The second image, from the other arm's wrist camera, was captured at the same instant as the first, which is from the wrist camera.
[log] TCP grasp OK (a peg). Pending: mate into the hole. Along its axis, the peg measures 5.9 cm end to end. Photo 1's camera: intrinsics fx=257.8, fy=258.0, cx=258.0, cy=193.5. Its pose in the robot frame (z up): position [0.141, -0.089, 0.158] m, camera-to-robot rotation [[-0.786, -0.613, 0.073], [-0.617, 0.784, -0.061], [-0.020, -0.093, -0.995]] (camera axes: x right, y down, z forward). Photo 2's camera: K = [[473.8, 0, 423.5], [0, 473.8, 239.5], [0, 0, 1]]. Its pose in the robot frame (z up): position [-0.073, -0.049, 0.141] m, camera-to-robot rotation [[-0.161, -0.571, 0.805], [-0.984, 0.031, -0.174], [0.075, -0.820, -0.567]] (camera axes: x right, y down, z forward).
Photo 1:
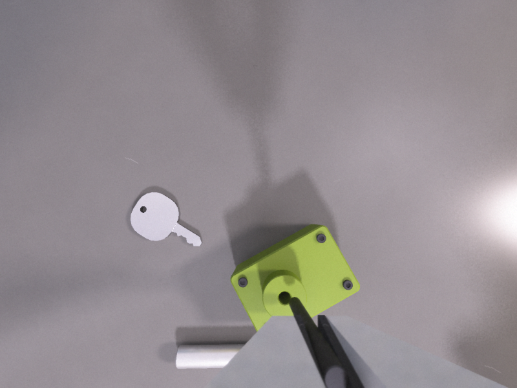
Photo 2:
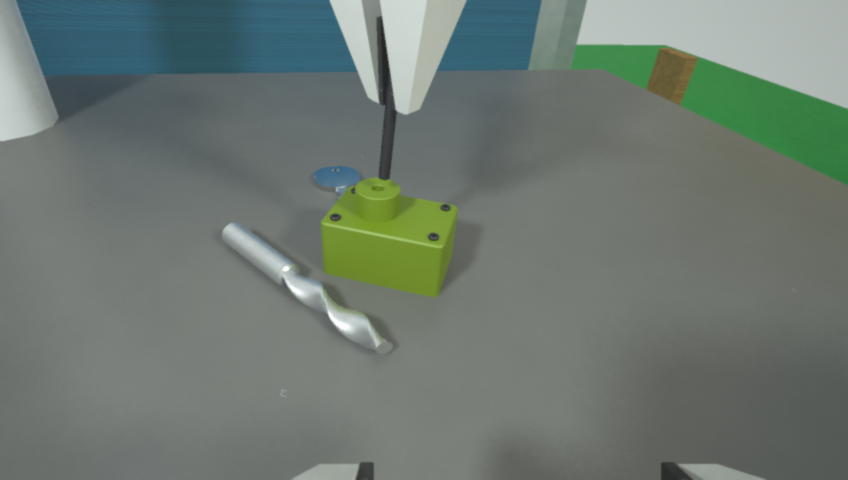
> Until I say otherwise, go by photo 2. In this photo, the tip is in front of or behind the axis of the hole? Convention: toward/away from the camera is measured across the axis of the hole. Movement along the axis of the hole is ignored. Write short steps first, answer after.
Photo 2: tip at [384, 177], hole at [378, 187]
Photo 1: tip at [294, 302], hole at [284, 298]
Let g be the gap along the axis, d the offset away from photo 2's camera, and s the offset to the right in photo 2
s ≈ 2.5 mm
In photo 2 it looks 4.3 mm out along the axis: 0.88 g + 0.48 d = 4.3
In photo 1 it looks 2.8 mm out along the axis: 0.29 g - 0.82 d - 0.5 s = 2.8
Solving: g = 6.4 mm, d = -2.7 mm
Answer: In front

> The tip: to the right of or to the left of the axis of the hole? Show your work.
Tip at [384, 177], hole at [378, 187]
Gap along the axis ≈ 6.3 mm
Pushed straight in, it lands at [383, 190]
Its miss has a component of 5.7 px to the right
Scale that way ≈ 2.29 px/mm
Offset = 5.7 / 2.29 = 2.5 mm
Answer: Right

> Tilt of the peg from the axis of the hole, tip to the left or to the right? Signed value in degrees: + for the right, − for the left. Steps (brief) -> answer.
Tip at [384, 177]
30 mm back along its center line: [390, 109]
If it were straight, that would be at [386, 109]
The difference has a component of 4.9 px to the right
At about 2.55 px/mm, that's 4.9 / 2.55 = 1.9 mm
Its tail end leans asin(1.9 / 30) = 4° that way, so its tip points to the left
Answer: -4
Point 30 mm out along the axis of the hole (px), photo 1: [292, 326]
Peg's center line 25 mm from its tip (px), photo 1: [305, 322]
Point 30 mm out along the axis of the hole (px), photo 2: [379, 122]
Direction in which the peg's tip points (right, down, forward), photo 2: [-0.14, 0.84, 0.53]
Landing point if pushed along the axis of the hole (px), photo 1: [292, 298]

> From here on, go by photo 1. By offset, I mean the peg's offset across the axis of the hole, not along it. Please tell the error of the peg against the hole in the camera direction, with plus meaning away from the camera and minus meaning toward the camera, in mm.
+1.2 mm
